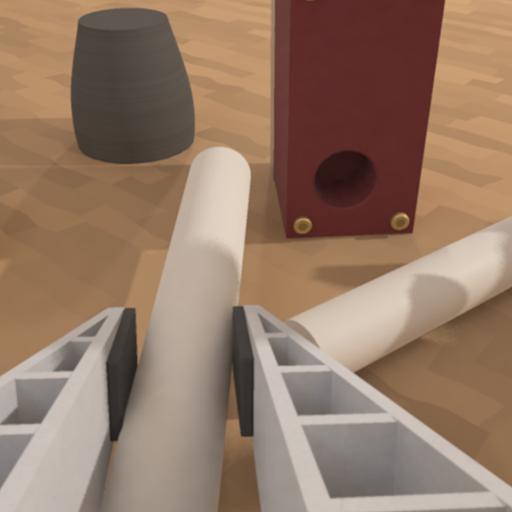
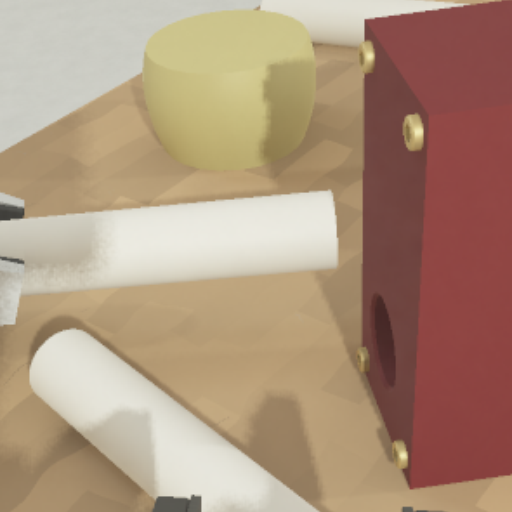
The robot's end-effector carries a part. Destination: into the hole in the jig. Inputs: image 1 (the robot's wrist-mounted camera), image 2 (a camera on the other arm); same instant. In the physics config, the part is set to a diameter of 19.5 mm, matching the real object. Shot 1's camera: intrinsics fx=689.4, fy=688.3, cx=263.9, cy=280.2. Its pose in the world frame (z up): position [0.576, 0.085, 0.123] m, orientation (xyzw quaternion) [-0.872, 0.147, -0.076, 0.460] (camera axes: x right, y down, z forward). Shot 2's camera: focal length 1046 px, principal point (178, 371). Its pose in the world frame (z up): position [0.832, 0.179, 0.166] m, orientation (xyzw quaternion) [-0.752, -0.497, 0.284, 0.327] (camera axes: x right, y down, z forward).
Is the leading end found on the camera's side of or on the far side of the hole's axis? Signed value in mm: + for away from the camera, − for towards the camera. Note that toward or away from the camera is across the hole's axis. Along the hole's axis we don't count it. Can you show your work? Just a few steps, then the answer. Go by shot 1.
Shot 1: leading end at (220, 174), hole at (345, 180)
Shot 2: leading end at (333, 229), hole at (382, 342)
Let g be the gap along the axis, d the offset away from shot 1's camera, and s the offset to the right in shot 1
s ≈ -39.3 mm
In shot 1 it looks -17.0 mm out along the axis: 0.48 g + 0.87 d + 0.16 s = -17.0
In shot 2 it looks 8.1 mm out along the axis: 0.98 g + 0.09 d - 0.19 s = 8.1
Solving: g = 1.9 mm, d = -13.3 mm
So: -13.3

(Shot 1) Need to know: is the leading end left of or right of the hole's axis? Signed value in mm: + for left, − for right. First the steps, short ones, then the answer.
Leading end at (220, 174), hole at (345, 180)
Gap along the axis ≈ 2.1 mm
Pushed straight in, it lands at (220, 172)
Its miss has a component of 120.4 px left
Scale that way ≈ 3.07 px/mm
Offset = 120.4 / 3.07 = 39.2 mm
So: 39.2

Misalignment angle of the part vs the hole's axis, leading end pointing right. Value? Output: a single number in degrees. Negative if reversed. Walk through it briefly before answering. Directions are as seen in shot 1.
Leading end at (220, 174)
50 mm back along its center line: (204, 260)
If it were straight, that would be at (225, 258)
The difference has a component of 20.0 px left
At about 3.81 px/mm, that's 20.0 / 3.81 = 5.2 mm
Its back end leans asin(5.2 / 50) = 6° that way, so its leading end points right
So: 6
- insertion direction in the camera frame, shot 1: [-0.08, -0.56, 0.82]
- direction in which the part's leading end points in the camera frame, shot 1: [0.03, -0.57, 0.82]
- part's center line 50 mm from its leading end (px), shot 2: (134, 247)
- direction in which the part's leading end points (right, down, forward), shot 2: [0.99, -0.08, -0.07]
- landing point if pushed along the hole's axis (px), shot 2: (341, 228)

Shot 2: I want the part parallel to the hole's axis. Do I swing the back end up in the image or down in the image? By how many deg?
down, 3°

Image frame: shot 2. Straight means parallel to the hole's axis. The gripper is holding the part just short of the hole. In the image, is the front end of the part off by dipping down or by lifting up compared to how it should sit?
down
